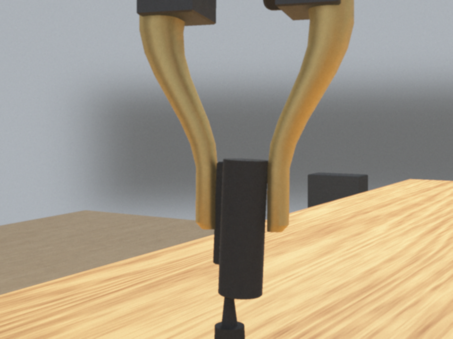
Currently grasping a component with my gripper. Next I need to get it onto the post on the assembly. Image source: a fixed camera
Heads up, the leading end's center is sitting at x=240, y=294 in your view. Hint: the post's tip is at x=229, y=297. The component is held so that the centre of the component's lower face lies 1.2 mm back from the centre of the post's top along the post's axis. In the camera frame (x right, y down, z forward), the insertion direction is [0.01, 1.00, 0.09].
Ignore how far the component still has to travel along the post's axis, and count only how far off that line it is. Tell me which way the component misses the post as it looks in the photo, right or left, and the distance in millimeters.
Right, 3 millimeters
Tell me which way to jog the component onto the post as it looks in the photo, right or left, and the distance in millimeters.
Left, 3 millimeters
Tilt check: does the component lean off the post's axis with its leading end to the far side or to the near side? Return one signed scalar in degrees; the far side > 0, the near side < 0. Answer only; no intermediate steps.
-1
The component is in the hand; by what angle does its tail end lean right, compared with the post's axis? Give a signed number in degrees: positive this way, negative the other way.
3
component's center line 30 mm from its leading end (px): x=244, y=190
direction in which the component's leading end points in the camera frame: [-0.04, 1.00, 0.07]
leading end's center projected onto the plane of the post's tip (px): x=240, y=298
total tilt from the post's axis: 3°
